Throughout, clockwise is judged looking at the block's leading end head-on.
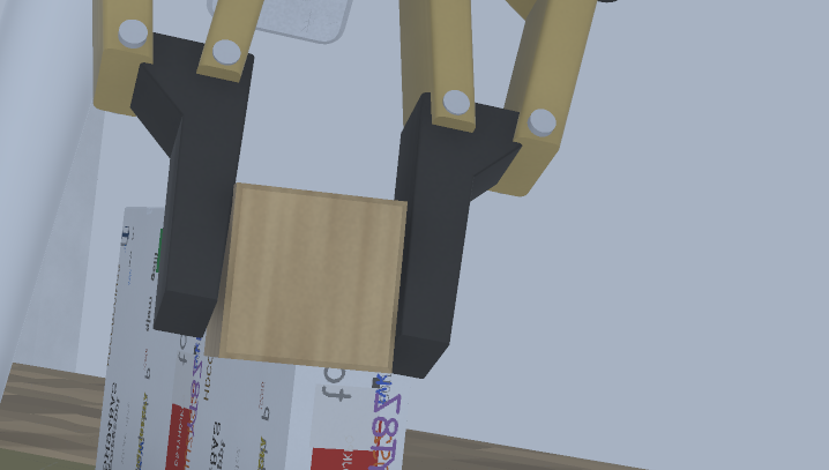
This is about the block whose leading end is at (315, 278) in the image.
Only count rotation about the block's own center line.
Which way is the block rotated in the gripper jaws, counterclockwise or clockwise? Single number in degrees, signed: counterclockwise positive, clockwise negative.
5
